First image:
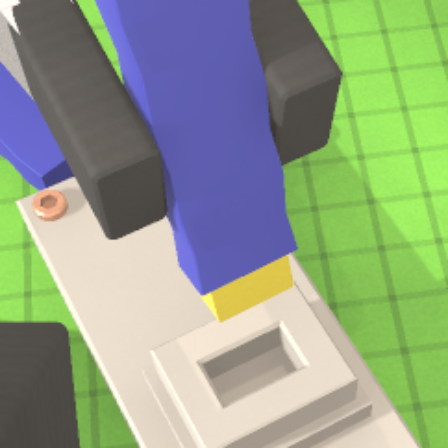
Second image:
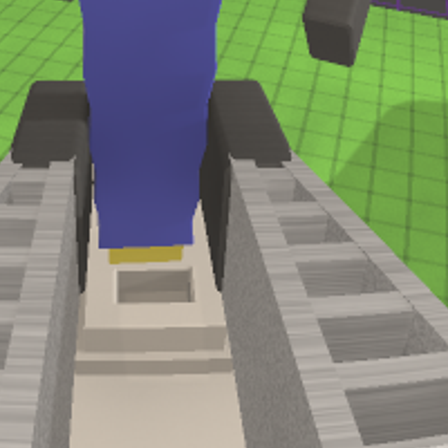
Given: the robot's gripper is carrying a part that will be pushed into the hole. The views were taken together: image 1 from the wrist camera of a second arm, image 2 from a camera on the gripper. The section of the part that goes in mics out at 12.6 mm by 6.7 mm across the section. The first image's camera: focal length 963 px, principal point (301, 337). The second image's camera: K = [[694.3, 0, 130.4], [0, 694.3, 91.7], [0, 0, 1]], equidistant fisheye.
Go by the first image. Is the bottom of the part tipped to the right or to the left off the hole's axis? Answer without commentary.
right
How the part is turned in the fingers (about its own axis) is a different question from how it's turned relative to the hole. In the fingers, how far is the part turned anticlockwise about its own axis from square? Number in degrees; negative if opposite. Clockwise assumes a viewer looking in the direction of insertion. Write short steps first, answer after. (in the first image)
Across its bottom, its midline runs from (212, 310) to (281, 275)
Square in the fingers, that would run from (211, 309) to (282, 276)
So it's rolled about 2° anticlockwise
Answer: 2
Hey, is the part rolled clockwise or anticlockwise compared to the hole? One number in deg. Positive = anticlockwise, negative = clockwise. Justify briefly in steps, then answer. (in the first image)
Across its bottom, its midline runs from (212, 310) to (281, 275)
Matched to the hole, that would run from (211, 309) to (282, 276)
So it's rolled about 2° anticlockwise
Answer: 2
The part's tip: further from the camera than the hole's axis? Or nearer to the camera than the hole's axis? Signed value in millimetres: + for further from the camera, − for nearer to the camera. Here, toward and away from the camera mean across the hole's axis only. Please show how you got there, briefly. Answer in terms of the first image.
The first image: bottom at (247, 292), hole at (252, 363)
The second image: bottom at (144, 246), hole at (153, 284)
Let g be the gap along the axis, d the offset away from the first image's camera, and s the offset to the right in the first image
s ≈ 0.4 mm
In the first image it looks 10.6 mm out along the axis: 0.45 g + 0.89 d = 10.6
In the second image it looks 6.6 mm out along the axis: 0.65 g - 0.72 d + 0.24 s = 6.6
Solving: g = 14.9 mm, d = 4.4 mm
Answer: 4.4
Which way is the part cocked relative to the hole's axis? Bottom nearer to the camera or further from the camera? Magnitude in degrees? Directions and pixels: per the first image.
15 degrees nearer
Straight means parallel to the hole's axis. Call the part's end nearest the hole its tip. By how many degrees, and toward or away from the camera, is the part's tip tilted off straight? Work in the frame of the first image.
15 degrees, toward the camera.
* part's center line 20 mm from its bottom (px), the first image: (221, 189)
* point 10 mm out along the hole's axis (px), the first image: (249, 333)
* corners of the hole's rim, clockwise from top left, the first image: (201, 362), (279, 324), (304, 364), (224, 403)
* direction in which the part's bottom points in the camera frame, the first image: [0.13, 0.66, 0.74]
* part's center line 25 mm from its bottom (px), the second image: (146, 166)
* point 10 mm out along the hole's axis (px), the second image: (154, 249)
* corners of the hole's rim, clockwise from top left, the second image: (116, 268), (188, 267), (191, 299), (116, 301)
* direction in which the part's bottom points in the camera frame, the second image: [0.01, 0.66, 0.75]
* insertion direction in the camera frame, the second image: [0.00, 0.83, 0.55]
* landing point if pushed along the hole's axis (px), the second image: (143, 299)
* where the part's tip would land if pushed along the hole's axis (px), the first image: (252, 338)
